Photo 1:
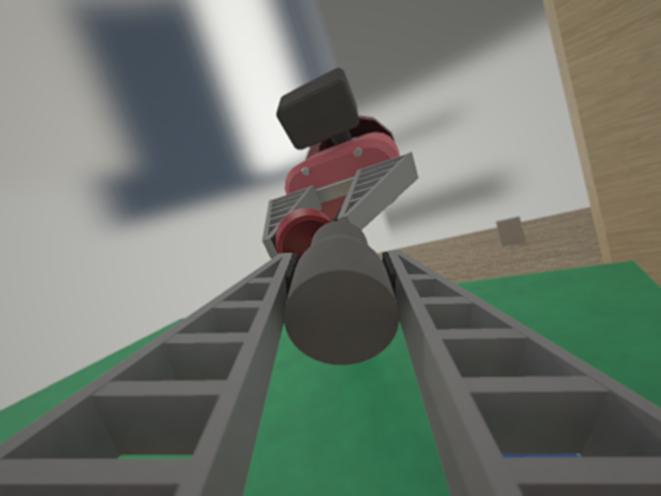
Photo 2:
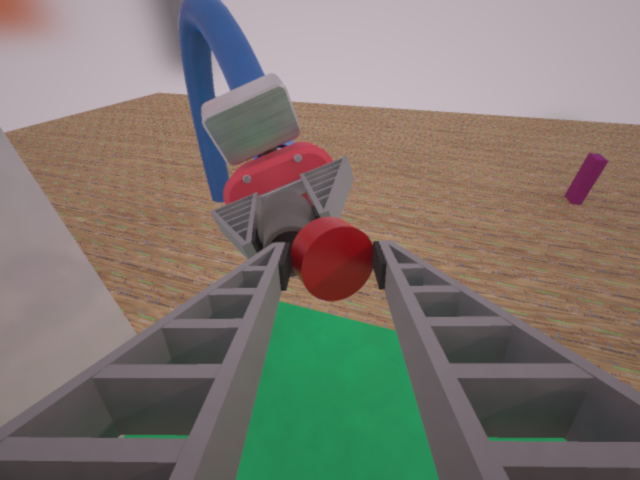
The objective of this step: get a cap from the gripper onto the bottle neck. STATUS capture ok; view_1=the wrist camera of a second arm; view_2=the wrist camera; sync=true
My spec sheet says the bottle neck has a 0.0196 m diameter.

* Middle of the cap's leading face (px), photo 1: [310, 246]
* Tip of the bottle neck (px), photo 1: [339, 247]
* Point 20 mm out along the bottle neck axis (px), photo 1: [339, 228]
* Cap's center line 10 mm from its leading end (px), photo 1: [306, 238]
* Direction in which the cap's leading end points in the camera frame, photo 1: [0.21, 0.33, -0.92]
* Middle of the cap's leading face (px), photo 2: [325, 251]
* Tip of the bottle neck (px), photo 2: [291, 252]
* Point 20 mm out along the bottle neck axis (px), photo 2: [296, 281]
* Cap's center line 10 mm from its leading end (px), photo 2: [338, 263]
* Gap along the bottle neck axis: 5.7 mm
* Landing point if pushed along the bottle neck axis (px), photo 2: [322, 245]
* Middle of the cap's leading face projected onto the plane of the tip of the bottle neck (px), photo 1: [308, 253]
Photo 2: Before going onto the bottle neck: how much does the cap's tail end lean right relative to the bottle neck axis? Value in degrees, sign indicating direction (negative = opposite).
13
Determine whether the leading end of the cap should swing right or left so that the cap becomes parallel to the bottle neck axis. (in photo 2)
Right
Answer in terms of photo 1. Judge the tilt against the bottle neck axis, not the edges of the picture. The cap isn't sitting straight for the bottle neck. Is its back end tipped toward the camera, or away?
Away
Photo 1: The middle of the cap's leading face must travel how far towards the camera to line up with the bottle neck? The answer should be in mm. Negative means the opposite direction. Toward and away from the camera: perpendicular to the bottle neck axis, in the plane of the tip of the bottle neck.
3.2
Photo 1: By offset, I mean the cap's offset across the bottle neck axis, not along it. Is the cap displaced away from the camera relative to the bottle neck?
Yes
